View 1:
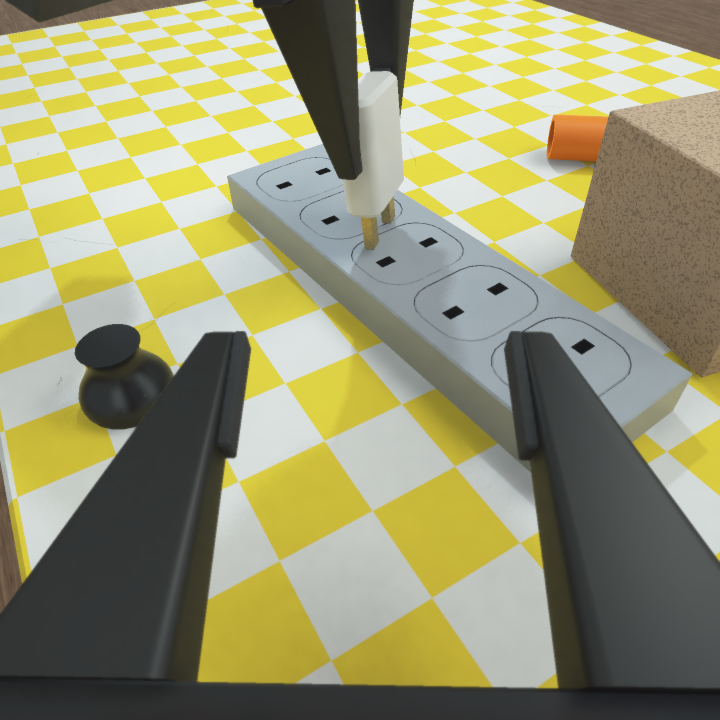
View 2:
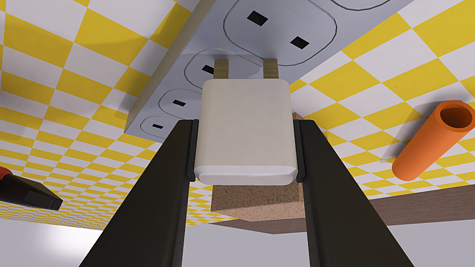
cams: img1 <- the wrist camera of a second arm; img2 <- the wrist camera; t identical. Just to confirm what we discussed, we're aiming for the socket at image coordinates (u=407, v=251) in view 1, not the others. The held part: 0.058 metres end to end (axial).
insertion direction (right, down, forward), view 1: [0.02, 0.71, 0.70]
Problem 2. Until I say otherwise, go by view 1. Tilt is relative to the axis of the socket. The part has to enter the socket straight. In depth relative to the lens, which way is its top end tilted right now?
Away from the lens
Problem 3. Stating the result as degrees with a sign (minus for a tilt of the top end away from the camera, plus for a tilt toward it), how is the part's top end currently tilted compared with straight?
-4°
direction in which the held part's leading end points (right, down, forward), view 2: [0.02, -0.85, 0.53]
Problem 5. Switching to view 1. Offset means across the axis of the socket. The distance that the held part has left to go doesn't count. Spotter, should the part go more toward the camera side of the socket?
Yes
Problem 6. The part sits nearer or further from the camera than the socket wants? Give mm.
Further, 12.2 mm.
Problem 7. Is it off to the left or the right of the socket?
left
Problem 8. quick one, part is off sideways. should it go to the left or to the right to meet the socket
to the right
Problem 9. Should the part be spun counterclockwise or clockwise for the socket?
Clockwise
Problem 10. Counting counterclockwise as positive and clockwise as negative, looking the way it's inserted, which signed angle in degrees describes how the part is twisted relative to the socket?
34°
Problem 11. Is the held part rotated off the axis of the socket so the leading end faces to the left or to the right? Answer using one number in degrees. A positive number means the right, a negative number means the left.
5
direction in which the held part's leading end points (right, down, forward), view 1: [0.11, 0.76, 0.64]
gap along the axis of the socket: 0.9 mm
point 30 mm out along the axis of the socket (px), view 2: [224, 131]
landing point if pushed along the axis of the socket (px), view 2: [245, 60]
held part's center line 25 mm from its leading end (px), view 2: [245, 105]
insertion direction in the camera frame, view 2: [0.06, -0.90, 0.43]
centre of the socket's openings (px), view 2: [229, 78]
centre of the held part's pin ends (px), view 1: [380, 232]
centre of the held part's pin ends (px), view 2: [245, 61]
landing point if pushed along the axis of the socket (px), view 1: [380, 234]
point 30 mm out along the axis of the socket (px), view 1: [410, 182]
